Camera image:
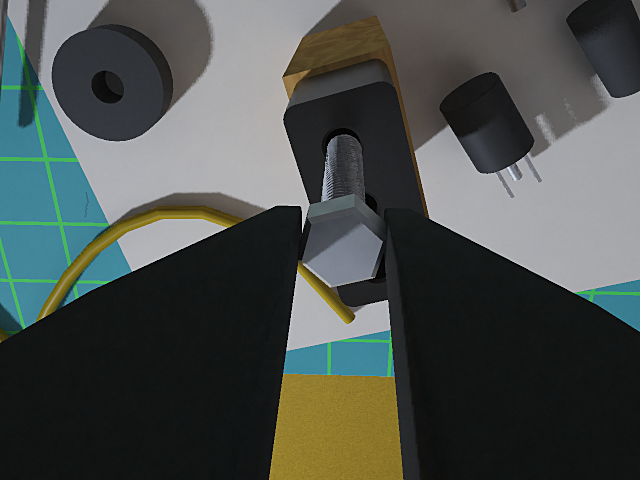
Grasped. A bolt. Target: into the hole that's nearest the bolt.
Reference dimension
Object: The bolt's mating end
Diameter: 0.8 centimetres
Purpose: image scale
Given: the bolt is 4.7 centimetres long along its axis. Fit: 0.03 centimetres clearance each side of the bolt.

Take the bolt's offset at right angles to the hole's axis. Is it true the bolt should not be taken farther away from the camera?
No
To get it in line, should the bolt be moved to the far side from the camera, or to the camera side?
To the far side from the camera, 2.5 mm.
